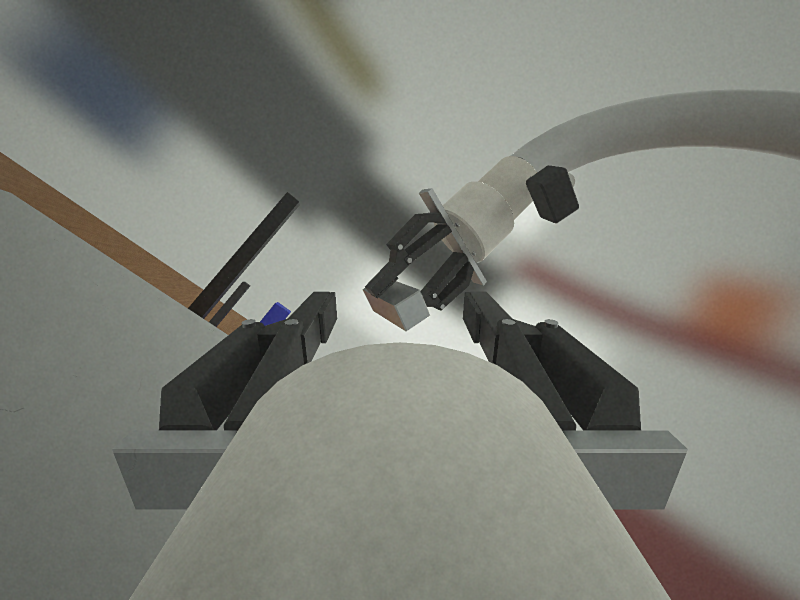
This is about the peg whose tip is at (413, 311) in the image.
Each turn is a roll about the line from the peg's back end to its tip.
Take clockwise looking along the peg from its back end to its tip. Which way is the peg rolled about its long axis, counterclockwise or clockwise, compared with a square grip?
Counterclockwise
